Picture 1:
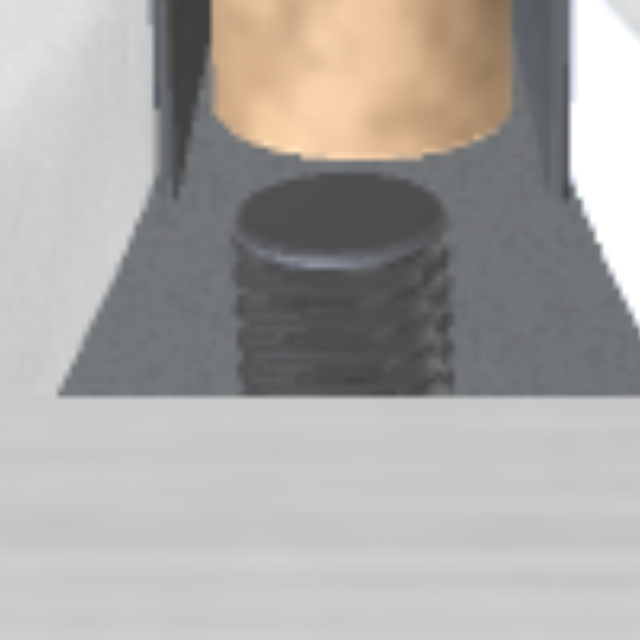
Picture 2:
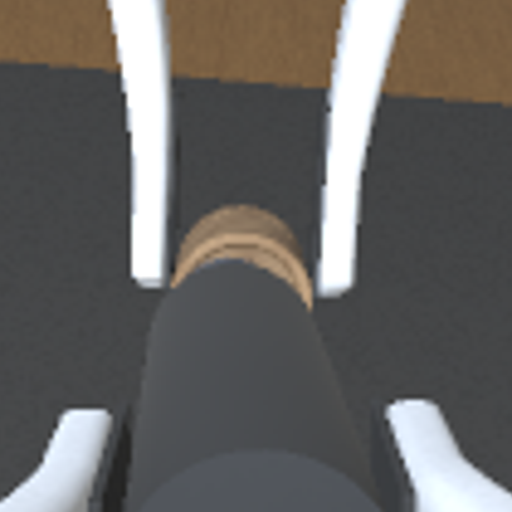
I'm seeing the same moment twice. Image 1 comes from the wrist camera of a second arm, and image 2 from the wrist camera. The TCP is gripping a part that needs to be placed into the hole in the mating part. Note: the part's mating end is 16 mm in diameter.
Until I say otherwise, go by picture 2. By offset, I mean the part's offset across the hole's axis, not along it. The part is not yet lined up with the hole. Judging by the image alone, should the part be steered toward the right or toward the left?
Toward the right

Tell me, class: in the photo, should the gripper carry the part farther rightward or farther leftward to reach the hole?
It should carry it farther rightward.

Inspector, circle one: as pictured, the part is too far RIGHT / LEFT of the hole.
Left
